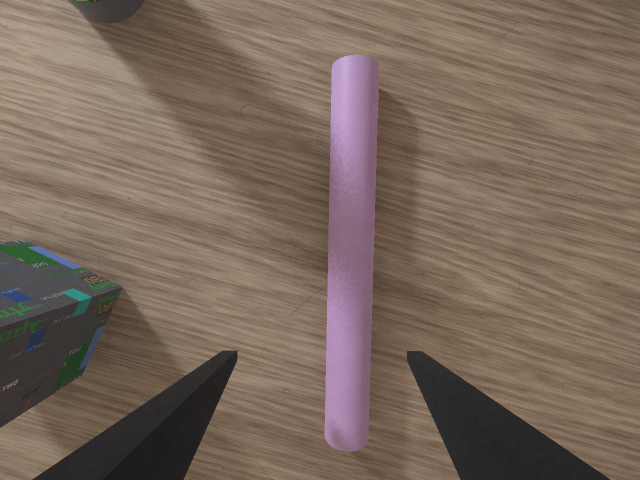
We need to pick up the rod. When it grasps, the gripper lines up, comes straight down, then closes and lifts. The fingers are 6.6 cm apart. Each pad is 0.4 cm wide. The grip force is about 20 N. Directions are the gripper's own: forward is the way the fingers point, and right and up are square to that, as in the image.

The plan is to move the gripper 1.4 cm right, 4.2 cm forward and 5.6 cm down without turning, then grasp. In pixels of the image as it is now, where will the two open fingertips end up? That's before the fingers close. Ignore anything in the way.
(286, 421) and (408, 422)

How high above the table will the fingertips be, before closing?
0.8 cm

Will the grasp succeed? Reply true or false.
true

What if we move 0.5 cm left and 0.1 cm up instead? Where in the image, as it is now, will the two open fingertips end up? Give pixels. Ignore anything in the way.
(224, 351) and (393, 352)

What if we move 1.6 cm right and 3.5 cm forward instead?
(288, 324) and (418, 324)
